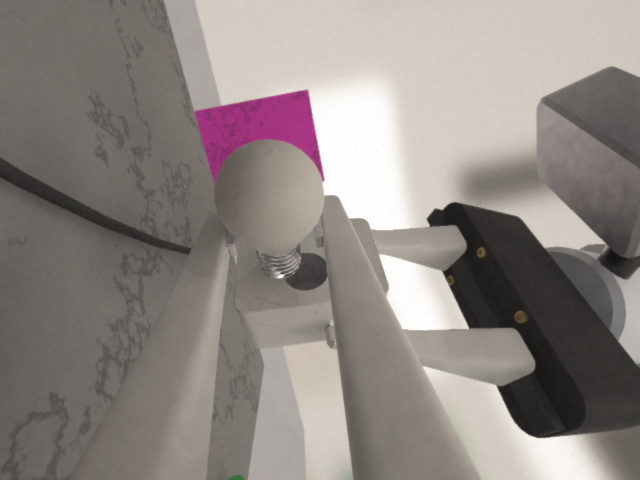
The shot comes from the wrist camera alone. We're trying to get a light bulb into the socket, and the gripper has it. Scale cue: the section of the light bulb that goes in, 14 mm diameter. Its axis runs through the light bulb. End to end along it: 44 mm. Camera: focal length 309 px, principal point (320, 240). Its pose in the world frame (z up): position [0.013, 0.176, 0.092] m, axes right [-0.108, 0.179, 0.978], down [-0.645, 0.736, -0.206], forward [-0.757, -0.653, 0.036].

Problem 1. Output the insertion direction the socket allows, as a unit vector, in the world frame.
[-1.00, 0.00, -0.08]
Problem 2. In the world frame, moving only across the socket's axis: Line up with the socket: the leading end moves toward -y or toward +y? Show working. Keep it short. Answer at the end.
Move to the right ≈ 7.9 mm, along [-0.08, -0.01, 1.00]
Move further from the camera ≈ -3.3 mm, along [0.00, -1.00, -0.01]
y: 7.9 × -0.01 + -3.3 × -1.0 = 3.2 mm
So: +y
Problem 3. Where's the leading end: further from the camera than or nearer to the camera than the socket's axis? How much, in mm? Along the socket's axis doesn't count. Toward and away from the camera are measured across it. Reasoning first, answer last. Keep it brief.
Leading end at (280, 262), socket at (305, 270)
Gap along the axis ≈ 2.7 mm
Pushed straight in, it lands at (281, 266)
Its miss has a component of 7.8 px further from the camera
Scale that way ≈ 2.38 px/mm
Offset = 7.8 / 2.38 = 3.3 mm
So: Further, 3.3 mm
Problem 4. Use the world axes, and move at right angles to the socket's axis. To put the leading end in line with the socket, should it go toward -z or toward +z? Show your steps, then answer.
Move to the right ≈ 7.9 mm, along [-0.08, -0.01, 1.00]
Move further from the camera ≈ -3.3 mm, along [0.00, -1.00, -0.01]
z: 7.9 × 1.0 + -3.3 × -0.01 = 7.9 mm
So: +z
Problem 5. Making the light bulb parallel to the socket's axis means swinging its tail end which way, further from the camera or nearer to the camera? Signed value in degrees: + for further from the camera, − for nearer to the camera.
4
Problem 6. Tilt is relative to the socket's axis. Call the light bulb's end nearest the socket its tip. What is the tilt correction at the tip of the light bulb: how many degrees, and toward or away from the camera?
4° toward the camera
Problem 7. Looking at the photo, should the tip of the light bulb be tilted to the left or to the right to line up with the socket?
To the right.
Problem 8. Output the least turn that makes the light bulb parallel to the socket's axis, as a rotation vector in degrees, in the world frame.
[0, 2, -4]
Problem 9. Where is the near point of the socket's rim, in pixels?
(309, 290)
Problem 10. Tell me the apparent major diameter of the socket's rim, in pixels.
46 px
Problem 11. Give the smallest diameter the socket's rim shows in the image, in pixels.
37 px
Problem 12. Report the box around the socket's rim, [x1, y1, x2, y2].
[283, 252, 328, 290]
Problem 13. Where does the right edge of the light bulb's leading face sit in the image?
(300, 259)
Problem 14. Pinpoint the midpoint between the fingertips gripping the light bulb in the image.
(276, 204)
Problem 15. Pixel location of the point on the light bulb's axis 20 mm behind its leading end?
(274, 223)
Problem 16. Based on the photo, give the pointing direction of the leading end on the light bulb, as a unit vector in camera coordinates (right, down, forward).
[-0.02, 0.61, 0.79]
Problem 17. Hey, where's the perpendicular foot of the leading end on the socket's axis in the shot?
(305, 265)
